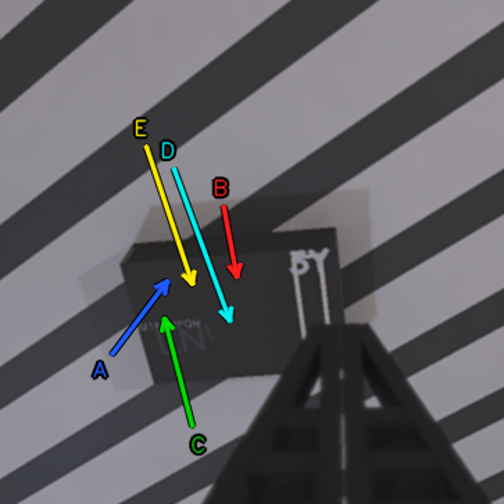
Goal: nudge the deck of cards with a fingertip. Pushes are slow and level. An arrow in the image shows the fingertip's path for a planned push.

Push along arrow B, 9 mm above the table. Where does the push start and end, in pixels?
From (223, 206) to (236, 276)

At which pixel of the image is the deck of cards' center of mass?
(242, 307)

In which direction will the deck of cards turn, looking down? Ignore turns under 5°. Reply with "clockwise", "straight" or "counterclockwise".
straight
